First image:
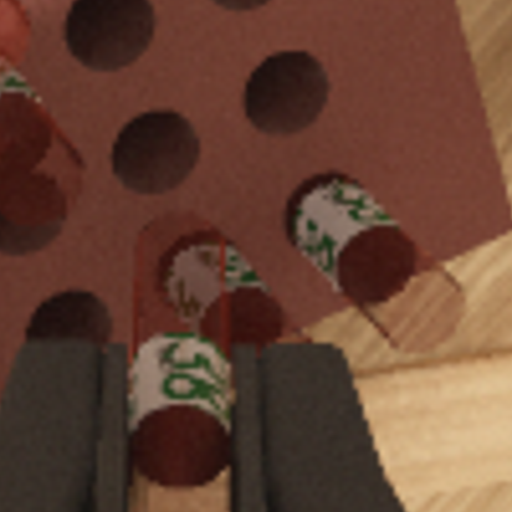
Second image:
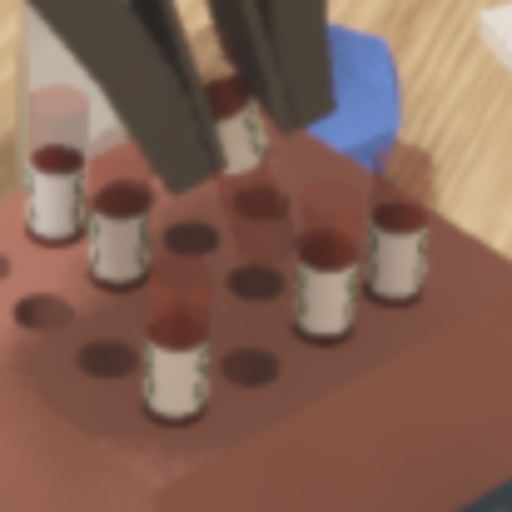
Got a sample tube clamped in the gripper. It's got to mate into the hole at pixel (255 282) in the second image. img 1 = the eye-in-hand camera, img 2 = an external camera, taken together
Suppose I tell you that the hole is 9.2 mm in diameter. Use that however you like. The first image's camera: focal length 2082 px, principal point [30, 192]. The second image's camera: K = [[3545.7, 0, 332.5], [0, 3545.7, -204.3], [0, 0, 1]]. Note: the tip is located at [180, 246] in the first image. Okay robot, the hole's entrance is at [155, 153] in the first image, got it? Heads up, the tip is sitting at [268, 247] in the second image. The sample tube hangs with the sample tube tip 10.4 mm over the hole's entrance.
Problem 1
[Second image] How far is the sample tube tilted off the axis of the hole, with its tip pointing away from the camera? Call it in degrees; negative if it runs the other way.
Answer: 14

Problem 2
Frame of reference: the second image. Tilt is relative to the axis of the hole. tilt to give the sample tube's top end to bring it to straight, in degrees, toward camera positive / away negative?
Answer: -14°

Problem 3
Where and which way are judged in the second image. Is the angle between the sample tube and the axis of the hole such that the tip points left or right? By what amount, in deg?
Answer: Right, 14 degrees

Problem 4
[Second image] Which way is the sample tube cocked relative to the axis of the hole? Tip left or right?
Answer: Right

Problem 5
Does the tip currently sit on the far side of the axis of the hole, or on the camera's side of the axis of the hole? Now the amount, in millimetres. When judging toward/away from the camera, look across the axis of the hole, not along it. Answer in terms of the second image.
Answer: Camera's side, 5.3 mm
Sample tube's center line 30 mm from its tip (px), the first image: [179, 432]
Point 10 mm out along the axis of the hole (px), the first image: [188, 191]
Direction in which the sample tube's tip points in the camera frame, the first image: [0.06, -0.50, 0.87]
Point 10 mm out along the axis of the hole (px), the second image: [258, 227]
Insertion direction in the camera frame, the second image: [-0.05, 0.88, 0.47]
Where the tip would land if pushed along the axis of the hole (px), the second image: [265, 304]
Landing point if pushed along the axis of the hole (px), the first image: [146, 204]

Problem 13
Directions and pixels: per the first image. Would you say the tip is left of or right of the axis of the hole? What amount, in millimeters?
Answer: Left, 0.8 mm

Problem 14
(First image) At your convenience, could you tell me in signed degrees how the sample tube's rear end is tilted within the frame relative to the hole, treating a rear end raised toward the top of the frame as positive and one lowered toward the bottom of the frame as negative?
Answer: -6°

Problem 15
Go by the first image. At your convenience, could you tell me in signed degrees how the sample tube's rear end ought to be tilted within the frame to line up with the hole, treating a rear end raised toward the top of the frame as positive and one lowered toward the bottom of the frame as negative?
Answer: +6°
